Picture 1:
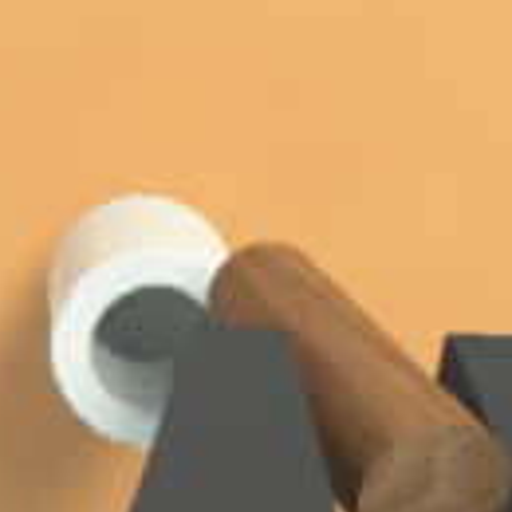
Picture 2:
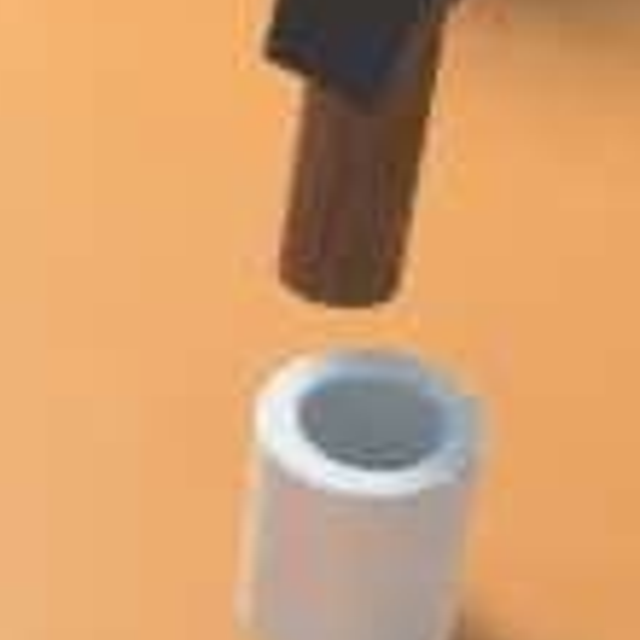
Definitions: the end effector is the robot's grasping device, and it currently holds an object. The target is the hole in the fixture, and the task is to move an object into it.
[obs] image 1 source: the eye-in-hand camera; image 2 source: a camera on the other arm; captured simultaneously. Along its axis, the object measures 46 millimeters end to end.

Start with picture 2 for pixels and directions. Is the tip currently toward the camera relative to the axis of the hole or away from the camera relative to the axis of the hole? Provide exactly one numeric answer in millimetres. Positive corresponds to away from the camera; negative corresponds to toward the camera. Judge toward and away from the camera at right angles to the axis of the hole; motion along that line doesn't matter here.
10.7

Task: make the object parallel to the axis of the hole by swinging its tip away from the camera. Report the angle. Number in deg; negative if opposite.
6.2
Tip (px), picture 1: (264, 299)
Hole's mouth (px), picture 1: (155, 351)
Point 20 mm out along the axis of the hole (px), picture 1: (171, 424)
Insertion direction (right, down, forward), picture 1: [-0.02, -0.33, 0.94]
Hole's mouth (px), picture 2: (372, 418)
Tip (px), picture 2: (338, 275)
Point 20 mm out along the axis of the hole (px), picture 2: (397, 232)
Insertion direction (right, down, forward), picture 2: [-0.06, 0.64, 0.76]
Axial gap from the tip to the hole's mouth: 6.6 mm
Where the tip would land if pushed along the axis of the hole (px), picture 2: (332, 334)
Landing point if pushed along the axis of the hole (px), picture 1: (255, 280)

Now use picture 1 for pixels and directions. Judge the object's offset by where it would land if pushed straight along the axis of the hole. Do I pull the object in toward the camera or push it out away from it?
Push it out away from the camera, 3.5 mm.

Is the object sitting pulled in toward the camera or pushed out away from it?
Pulled in toward the camera, 3.5 mm.
